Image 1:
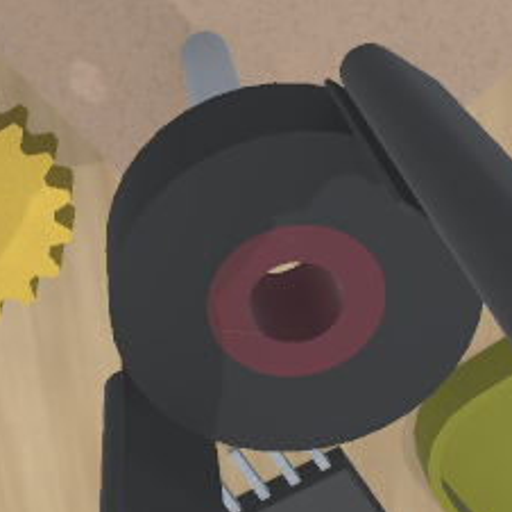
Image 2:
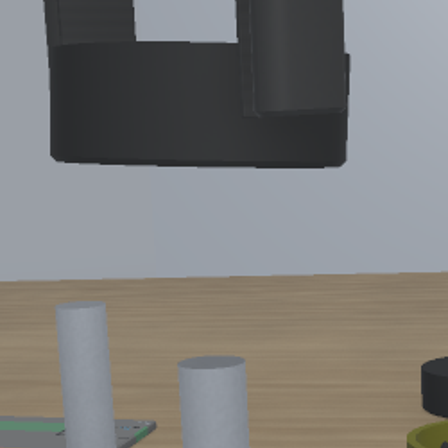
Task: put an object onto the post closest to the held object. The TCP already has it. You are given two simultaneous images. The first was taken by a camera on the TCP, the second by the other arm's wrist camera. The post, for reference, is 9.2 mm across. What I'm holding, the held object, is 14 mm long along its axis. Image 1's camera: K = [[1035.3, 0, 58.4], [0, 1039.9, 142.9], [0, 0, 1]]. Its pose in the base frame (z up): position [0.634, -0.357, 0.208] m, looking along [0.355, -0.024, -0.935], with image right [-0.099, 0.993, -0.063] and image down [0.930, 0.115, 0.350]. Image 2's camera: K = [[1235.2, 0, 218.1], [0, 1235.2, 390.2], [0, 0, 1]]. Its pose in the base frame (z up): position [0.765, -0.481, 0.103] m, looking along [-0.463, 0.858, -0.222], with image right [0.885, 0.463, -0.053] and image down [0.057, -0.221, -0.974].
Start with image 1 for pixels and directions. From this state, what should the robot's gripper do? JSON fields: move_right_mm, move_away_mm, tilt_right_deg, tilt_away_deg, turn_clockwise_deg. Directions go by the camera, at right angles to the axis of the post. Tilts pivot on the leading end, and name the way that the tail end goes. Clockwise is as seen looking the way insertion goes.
{"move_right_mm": -2.4, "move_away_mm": 0.5, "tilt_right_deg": -2, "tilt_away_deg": -4, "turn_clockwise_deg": 0}
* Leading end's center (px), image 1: [272, 236]
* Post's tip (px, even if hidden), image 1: [232, 163]
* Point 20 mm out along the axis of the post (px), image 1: [247, 222]
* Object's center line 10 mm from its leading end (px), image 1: [288, 281]
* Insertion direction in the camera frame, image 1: [0.06, -0.35, 0.93]
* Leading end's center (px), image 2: [198, 163]
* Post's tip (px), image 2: [211, 362]
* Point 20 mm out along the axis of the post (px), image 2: [203, 214]
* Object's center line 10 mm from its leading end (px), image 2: [199, 86]
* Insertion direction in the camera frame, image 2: [0.05, 0.97, 0.22]
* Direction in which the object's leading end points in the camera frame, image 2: [-0.02, 0.98, 0.20]
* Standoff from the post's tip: 26.5 mm
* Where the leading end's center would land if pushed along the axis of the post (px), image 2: [209, 358]
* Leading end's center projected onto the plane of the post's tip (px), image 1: [248, 155]

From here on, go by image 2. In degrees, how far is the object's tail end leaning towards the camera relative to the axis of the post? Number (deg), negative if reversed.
-1.3
